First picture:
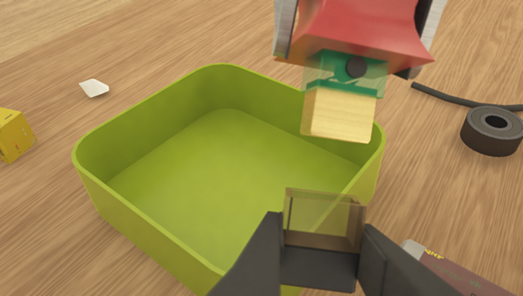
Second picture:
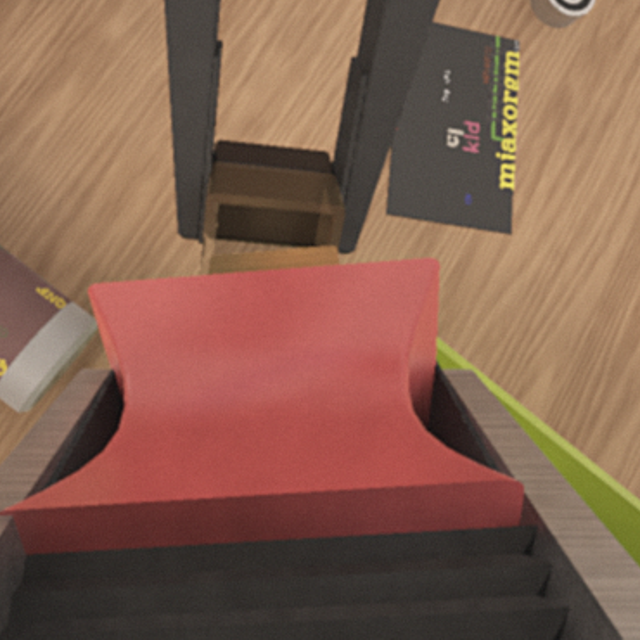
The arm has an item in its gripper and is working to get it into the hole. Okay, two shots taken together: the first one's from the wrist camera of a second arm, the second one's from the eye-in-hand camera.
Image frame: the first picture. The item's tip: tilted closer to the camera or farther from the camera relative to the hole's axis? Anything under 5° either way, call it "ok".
ok

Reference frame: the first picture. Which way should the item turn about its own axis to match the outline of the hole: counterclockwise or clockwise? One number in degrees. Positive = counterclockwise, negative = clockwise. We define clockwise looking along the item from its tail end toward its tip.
-13

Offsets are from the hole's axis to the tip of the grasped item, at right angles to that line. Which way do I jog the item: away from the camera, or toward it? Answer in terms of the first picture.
away

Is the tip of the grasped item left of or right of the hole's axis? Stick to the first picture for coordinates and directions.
Right

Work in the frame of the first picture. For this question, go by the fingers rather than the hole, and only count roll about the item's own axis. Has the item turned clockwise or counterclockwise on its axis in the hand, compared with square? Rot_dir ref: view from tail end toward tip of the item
Counterclockwise
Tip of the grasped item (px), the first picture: (333, 138)
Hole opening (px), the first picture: (323, 196)
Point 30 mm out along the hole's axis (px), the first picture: (334, 113)
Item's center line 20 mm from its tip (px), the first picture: (341, 81)
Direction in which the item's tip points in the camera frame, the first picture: [-0.14, 0.99, 0.01]
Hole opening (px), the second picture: (271, 243)
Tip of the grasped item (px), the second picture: (277, 280)
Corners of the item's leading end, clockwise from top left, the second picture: (214, 255), (333, 245), (337, 305), (224, 313)
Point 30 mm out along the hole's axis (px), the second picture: (275, 334)
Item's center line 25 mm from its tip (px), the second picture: (277, 387)
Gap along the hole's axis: 21.0 mm
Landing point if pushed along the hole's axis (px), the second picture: (273, 224)
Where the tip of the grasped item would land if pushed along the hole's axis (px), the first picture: (325, 198)

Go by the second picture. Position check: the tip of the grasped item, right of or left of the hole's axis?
Right

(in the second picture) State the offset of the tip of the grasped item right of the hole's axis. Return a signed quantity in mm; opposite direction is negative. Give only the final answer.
+0.7
